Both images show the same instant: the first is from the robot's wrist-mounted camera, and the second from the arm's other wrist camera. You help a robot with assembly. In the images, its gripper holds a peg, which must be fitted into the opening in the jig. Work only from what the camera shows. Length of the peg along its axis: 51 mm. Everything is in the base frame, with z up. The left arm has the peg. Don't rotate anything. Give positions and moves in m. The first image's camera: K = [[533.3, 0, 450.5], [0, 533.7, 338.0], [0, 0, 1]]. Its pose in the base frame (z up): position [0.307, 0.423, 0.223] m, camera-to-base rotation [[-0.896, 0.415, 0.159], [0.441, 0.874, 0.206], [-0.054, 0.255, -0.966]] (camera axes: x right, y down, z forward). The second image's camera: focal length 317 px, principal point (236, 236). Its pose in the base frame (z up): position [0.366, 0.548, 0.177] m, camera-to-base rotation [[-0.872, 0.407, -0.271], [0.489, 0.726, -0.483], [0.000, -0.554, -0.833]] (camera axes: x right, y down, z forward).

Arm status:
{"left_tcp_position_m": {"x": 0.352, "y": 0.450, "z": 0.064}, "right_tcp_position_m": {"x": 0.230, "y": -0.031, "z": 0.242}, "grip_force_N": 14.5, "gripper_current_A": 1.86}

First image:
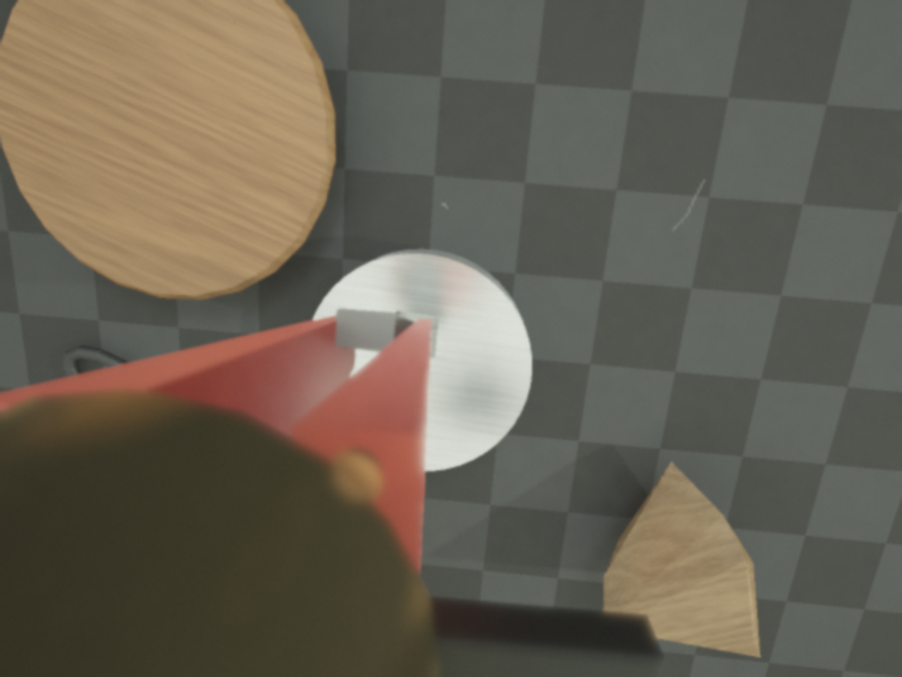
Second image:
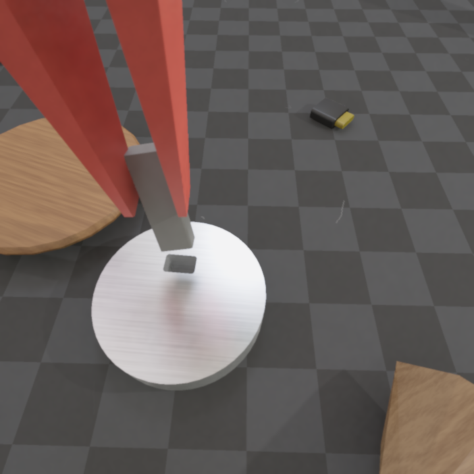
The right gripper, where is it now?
{"x": 0.230, "y": -0.031, "z": 0.242}
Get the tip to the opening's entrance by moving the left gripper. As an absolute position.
{"x": 0.354, "y": 0.449, "z": 0.043}
